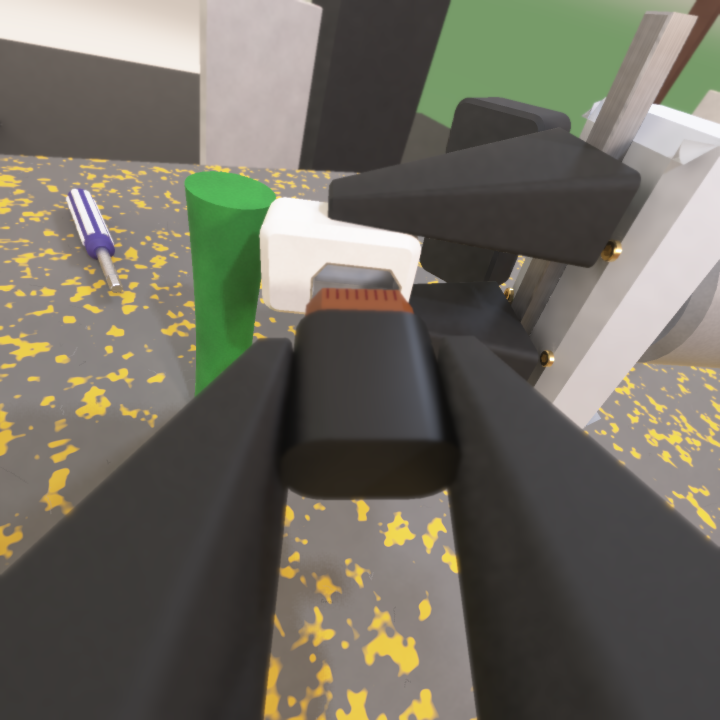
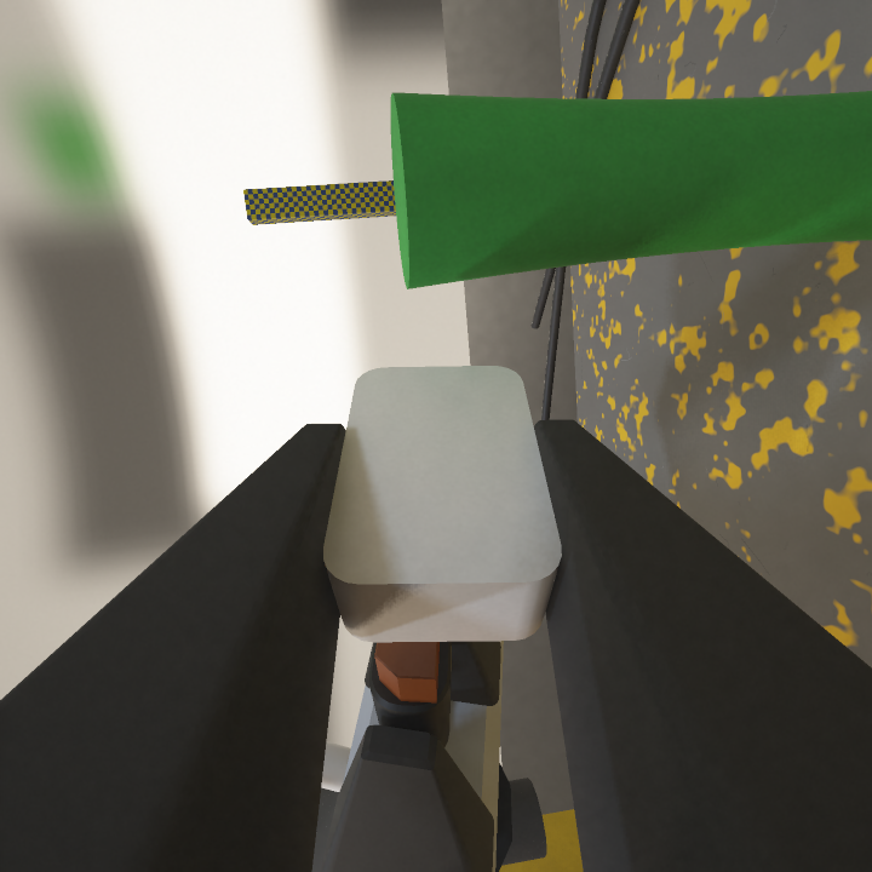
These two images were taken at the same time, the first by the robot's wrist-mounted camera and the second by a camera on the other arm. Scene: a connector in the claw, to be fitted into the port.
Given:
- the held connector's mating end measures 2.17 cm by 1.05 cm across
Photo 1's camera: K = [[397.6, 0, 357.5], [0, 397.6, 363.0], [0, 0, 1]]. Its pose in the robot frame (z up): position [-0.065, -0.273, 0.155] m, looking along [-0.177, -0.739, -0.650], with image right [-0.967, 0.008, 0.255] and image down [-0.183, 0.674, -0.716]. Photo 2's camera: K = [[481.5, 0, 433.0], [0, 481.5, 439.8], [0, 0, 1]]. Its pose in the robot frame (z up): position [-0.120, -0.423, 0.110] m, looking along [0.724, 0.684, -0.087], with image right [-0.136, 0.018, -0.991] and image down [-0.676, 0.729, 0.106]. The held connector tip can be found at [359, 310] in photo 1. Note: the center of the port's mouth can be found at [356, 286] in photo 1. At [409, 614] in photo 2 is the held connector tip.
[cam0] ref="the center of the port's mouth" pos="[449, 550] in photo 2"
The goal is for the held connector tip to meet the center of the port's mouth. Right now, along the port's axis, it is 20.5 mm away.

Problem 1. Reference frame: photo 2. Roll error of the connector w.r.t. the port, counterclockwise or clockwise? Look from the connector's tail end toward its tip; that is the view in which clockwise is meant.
counterclockwise

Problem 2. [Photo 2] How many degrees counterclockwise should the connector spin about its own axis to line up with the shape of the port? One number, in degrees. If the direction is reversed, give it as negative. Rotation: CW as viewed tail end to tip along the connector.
-3

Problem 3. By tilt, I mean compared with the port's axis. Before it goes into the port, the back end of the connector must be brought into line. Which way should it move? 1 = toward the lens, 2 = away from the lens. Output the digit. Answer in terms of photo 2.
2

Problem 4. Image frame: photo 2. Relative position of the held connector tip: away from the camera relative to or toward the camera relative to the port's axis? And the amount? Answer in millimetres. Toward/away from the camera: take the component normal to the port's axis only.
1 mm away
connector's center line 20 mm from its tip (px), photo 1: [364, 378]
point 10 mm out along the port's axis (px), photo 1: [356, 309]
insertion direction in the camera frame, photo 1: [-0.01, -0.67, 0.74]
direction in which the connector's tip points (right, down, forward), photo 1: [-0.04, -0.68, 0.73]
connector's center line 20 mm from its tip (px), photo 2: [414, 665]
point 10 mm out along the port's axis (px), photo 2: [449, 585]
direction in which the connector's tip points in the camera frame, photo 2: [-0.02, -0.75, -0.66]
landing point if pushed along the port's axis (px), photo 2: [402, 548]
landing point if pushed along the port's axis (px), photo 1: [358, 262]
